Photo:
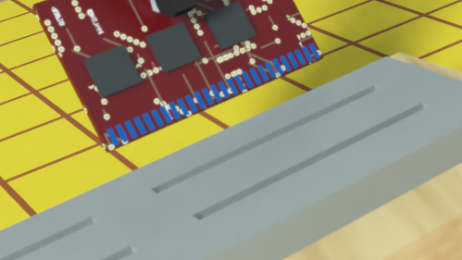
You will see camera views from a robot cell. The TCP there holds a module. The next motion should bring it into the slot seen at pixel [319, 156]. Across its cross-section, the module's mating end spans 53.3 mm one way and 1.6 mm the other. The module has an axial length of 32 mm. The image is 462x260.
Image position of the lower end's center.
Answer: (222, 102)
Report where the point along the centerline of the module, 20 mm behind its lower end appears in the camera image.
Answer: (177, 17)
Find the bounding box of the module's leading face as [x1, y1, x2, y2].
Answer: [109, 58, 321, 152]
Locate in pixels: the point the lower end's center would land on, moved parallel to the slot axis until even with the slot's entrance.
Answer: (226, 121)
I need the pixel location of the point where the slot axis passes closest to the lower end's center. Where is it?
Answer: (315, 136)
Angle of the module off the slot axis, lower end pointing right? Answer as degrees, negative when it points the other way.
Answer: 15.3
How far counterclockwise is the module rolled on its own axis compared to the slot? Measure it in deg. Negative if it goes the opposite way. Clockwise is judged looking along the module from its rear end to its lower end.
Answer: 2.6
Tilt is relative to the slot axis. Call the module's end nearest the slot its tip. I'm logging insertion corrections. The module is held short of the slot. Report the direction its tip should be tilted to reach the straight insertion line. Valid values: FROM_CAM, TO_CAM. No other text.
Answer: FROM_CAM
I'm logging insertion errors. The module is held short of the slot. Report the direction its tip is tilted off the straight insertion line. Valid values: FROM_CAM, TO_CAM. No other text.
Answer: TO_CAM
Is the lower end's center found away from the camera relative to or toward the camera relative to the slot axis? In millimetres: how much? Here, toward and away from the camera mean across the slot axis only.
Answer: Away, 25.7 mm
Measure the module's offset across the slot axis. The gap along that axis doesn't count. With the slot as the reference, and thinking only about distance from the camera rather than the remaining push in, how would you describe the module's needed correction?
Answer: Closer to the camera
